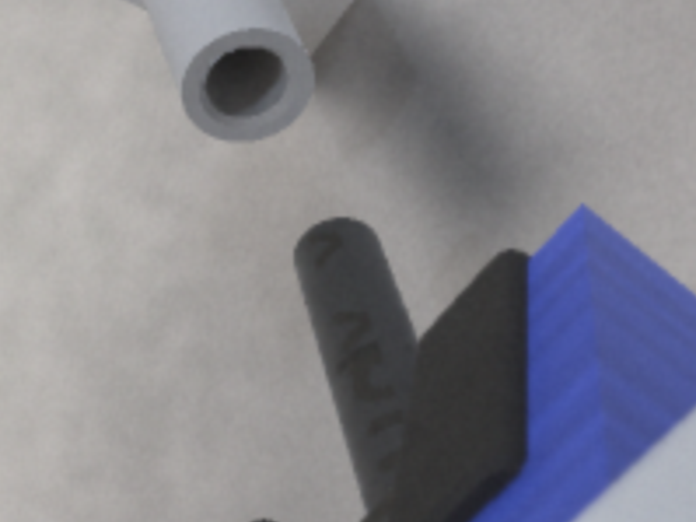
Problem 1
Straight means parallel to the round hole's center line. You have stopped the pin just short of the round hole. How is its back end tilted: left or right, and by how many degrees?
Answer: Left, 3°

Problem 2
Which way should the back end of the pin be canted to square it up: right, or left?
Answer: It should be canted right.

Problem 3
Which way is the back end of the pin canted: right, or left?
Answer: It's canted left.

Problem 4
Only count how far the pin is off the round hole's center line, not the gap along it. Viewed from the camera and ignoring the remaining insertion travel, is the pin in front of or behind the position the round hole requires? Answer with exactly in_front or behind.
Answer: behind

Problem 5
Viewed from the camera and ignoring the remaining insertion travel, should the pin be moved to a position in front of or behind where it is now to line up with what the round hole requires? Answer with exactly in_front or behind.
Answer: in_front

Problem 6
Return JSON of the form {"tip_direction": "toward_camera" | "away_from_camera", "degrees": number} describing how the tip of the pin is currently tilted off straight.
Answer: {"tip_direction": "away_from_camera", "degrees": 10}

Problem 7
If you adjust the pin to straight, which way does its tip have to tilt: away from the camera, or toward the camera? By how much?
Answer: Toward the camera, 10 degrees

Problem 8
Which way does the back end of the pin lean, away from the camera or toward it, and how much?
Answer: Toward the camera, 10 degrees.

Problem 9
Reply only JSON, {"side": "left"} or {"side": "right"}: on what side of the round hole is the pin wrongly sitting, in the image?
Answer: {"side": "right"}

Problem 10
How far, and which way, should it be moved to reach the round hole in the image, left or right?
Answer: 1.0 mm left

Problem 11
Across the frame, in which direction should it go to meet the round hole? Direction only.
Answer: left
